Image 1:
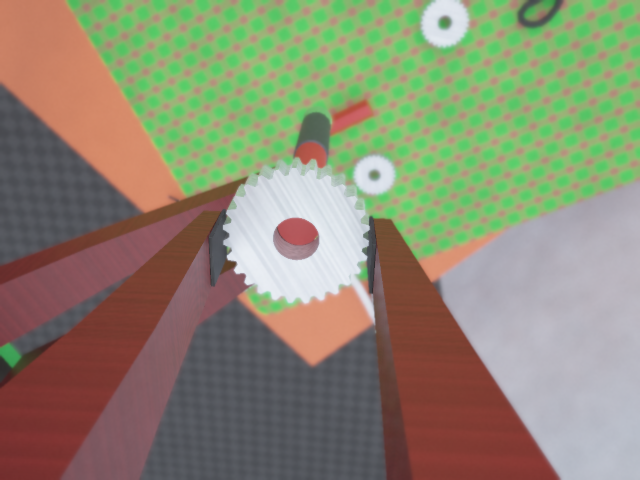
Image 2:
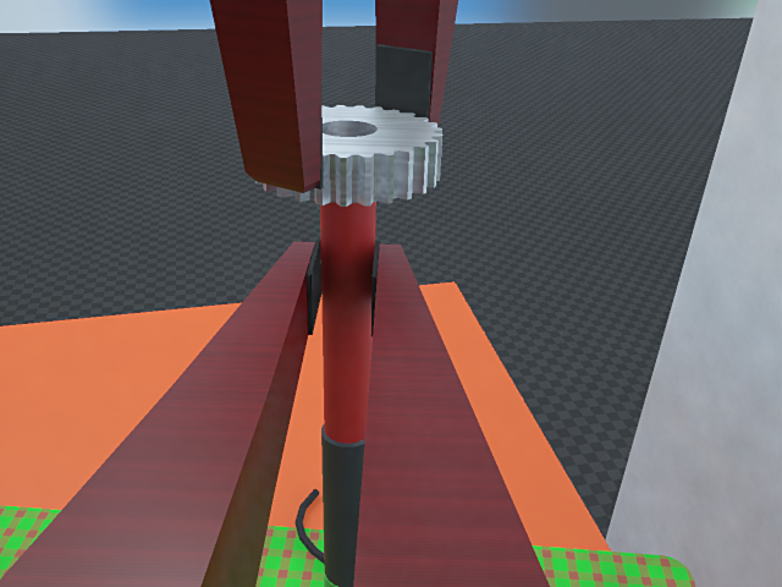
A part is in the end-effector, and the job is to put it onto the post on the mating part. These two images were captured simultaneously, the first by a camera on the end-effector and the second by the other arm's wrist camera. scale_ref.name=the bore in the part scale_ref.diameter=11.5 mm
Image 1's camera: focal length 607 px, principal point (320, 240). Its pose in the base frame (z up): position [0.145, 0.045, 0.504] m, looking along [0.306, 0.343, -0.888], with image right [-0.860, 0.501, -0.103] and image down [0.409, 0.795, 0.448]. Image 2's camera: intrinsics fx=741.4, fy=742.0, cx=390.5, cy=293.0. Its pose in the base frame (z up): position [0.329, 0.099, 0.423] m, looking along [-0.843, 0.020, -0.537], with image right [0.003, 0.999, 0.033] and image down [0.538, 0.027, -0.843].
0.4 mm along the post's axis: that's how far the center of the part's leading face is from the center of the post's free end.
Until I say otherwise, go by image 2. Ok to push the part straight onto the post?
Yes. It's lined up and straight, so slide it straight on.
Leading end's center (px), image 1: (298, 225)
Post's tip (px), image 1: (298, 225)
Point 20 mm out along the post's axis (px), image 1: (292, 259)
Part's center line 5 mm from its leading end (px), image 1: (297, 233)
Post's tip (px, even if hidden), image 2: (348, 175)
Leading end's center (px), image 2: (347, 172)
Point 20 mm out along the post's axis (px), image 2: (348, 69)
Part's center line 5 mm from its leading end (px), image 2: (347, 147)
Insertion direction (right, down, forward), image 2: [-0.03, 0.88, 0.47]
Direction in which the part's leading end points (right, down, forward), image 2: [-0.03, 0.88, 0.47]
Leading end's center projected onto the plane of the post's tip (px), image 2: (347, 174)
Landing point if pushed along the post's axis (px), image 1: (298, 224)
